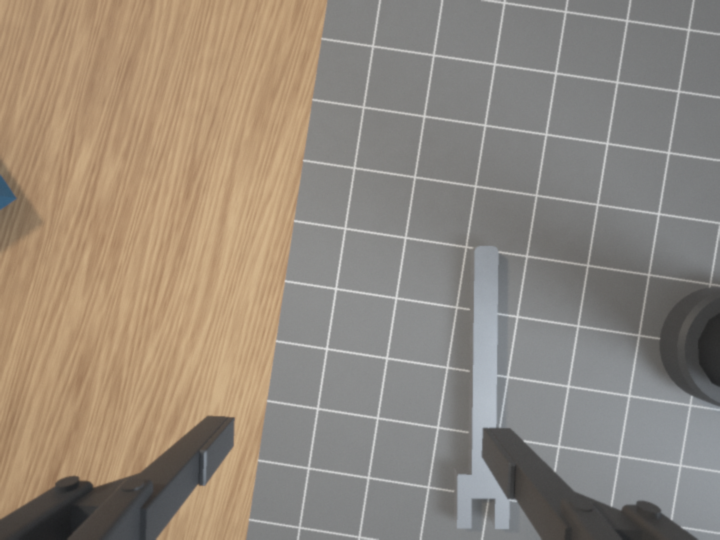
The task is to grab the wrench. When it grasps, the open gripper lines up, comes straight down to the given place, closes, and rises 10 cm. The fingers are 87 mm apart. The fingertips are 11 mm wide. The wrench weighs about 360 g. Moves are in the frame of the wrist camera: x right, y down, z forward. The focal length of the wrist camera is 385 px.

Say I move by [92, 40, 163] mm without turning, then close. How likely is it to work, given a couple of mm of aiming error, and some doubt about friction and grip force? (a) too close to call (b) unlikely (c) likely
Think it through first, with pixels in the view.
Open fingertips: [421, 394] and [534, 399]
Their height above the table: 4 mm
Way in: clear.
The fingers overlap it by 7 mm from their tips.
Width at the pads: 17 mm
Once gripped, the pads press on it head-on.
Weight: about 360 g
Center of mass: [482, 398], 1 mm horizontally from the middle of where it's gripped
The pads can hold that.
Answer: c

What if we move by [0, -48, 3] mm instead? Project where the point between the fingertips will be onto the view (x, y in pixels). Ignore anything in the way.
[357, 299]

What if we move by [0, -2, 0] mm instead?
[357, 429]
